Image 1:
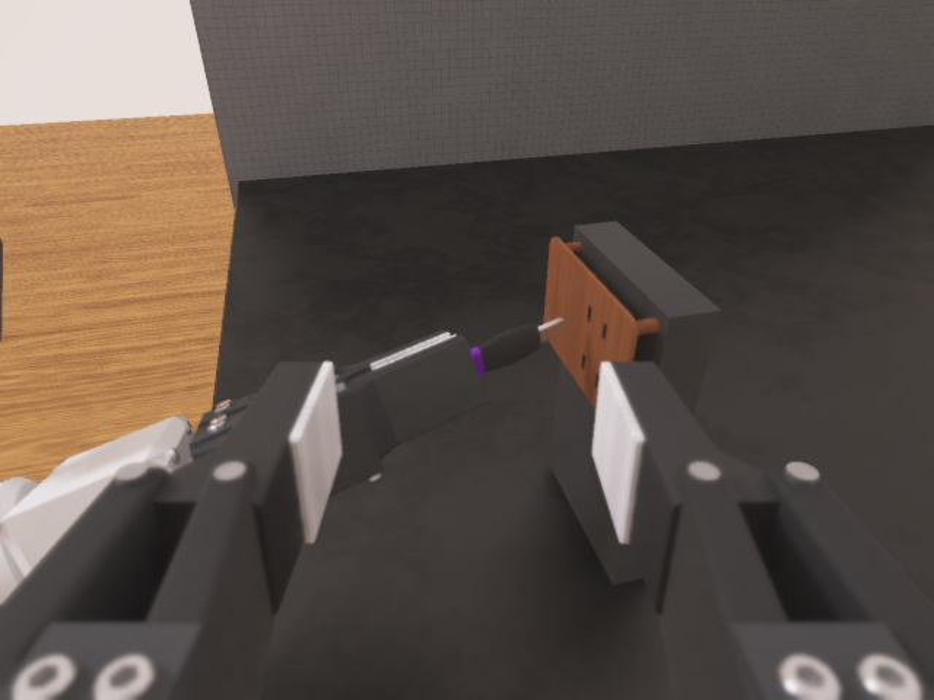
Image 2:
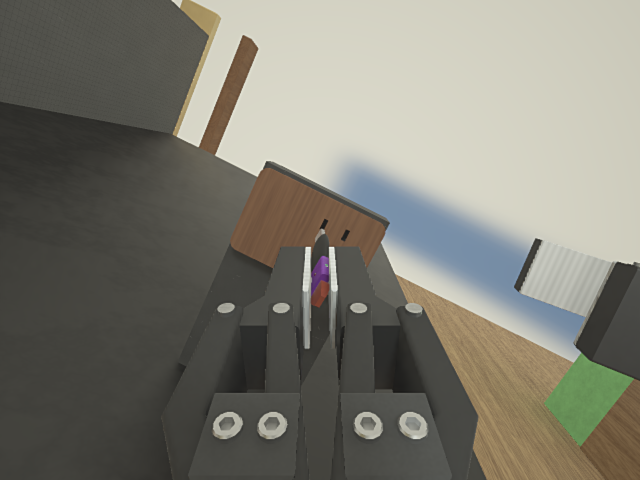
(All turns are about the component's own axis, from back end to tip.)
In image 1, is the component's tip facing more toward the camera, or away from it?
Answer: away
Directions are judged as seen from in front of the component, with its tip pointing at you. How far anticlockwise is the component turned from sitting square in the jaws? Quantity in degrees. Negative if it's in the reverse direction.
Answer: 27
